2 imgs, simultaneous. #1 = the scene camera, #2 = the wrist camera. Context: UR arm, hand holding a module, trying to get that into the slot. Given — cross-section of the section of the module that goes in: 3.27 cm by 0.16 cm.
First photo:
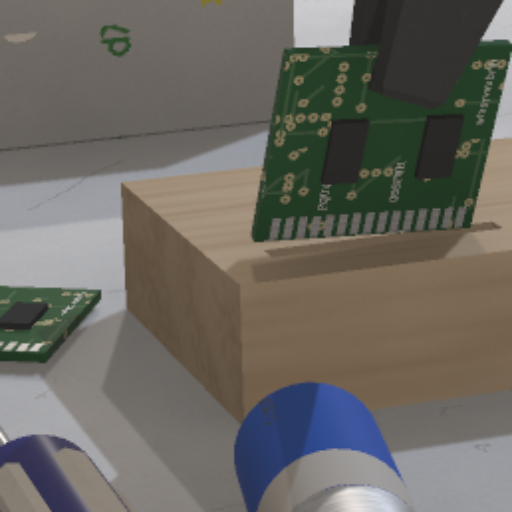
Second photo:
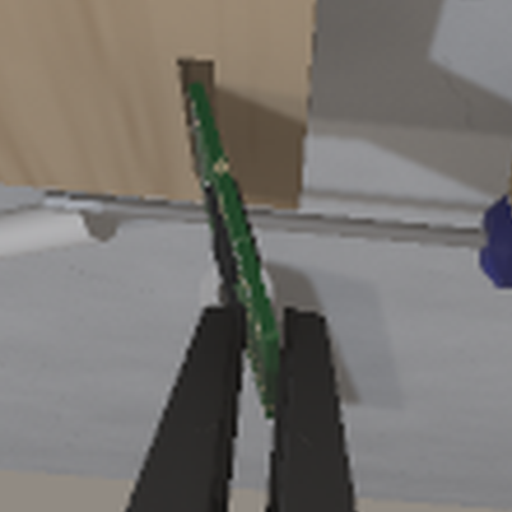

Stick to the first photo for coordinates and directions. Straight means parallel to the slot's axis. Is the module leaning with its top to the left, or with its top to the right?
Top to the right

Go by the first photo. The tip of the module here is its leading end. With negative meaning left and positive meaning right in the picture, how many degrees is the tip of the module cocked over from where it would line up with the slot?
-11°

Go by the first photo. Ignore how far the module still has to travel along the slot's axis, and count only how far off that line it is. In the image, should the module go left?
No

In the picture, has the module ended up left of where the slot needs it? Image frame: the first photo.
Yes

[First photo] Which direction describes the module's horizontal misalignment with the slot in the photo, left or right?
Left

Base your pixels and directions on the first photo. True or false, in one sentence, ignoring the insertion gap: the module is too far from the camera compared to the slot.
False, it is not too far from the camera.

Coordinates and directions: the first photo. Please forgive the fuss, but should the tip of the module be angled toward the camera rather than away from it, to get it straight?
Yes
